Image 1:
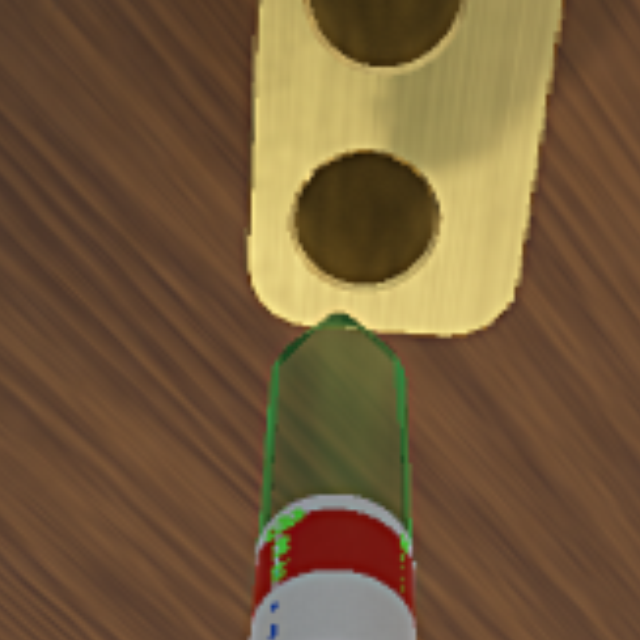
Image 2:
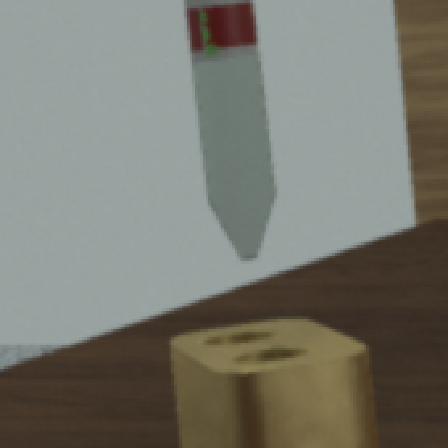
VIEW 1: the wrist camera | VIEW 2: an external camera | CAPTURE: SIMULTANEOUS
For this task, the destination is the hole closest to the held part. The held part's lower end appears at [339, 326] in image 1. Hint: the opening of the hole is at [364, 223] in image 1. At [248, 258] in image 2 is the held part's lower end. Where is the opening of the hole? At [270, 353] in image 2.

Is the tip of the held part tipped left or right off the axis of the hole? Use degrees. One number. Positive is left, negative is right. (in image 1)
-0.8
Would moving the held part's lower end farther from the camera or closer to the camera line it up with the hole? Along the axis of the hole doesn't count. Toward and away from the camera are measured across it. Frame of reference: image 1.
Closer
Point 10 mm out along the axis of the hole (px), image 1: [365, 256]
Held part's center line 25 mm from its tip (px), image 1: [337, 427]
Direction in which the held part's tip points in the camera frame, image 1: [0.01, -0.69, 0.73]
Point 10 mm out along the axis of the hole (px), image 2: [266, 315]
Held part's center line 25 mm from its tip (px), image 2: [237, 162]
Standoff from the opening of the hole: 26 mm
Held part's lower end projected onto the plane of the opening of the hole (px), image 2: [259, 357]
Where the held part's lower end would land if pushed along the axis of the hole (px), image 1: [338, 237]
